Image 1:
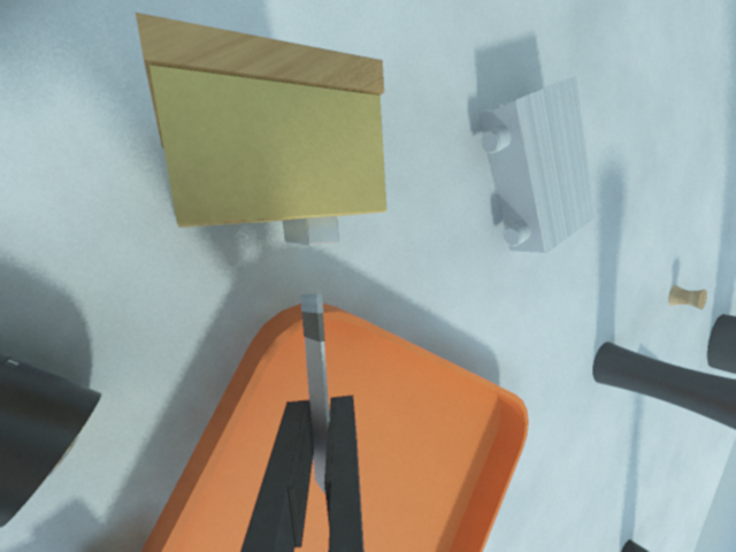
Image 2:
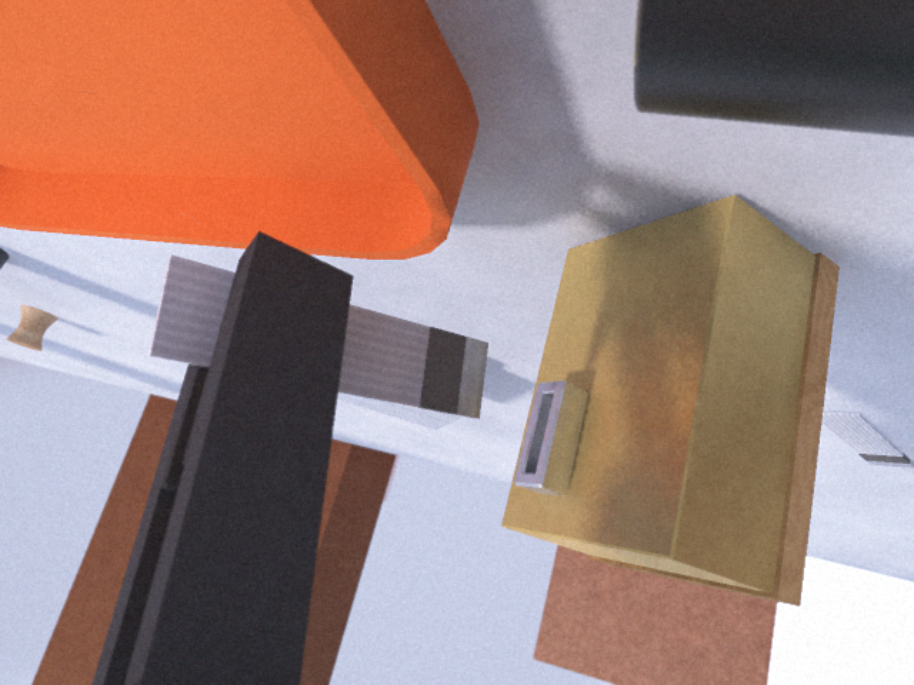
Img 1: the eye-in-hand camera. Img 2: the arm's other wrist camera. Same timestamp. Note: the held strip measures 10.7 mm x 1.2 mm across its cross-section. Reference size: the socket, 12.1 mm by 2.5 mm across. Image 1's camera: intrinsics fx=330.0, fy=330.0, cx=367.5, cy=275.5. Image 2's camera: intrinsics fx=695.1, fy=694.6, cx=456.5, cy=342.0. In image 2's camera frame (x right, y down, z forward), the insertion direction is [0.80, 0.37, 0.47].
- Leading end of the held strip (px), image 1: (310,294)
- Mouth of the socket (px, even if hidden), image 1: (310,242)
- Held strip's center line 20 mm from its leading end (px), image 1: (316,384)
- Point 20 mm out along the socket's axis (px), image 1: (319,334)
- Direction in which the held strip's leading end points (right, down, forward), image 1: [-0.08, -1.00, 0.02]
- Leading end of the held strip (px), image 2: (481,380)
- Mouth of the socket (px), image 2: (538,431)
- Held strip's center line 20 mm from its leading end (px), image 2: (357,351)
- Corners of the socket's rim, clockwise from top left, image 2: (541,393), (553,392), (534,472), (523,472)
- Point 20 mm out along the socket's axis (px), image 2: (424,385)
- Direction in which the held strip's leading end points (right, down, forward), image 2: [0.78, 0.21, 0.59]
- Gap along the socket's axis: 0.012 m
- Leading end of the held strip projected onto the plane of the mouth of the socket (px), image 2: (543,407)
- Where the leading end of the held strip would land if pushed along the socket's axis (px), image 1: (305,242)
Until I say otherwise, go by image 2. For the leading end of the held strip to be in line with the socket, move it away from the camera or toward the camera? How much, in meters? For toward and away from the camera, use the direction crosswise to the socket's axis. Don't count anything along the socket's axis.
0.001 m toward
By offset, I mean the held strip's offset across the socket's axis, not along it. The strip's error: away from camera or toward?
Away from the camera.
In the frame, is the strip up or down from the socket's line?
It's up from the line in the frame.
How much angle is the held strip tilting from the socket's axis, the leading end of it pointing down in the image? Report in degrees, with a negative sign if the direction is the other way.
-8
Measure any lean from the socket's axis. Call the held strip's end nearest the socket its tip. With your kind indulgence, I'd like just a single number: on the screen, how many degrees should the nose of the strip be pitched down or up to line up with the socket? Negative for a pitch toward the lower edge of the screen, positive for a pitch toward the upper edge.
-8°
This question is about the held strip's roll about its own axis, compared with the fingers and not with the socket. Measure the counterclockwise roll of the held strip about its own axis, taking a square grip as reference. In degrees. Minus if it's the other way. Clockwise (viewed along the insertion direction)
-26
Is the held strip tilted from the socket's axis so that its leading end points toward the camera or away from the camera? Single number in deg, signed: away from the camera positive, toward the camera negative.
8
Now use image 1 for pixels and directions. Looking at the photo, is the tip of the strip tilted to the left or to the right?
To the right.
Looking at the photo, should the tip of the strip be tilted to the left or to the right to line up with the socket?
To the left.
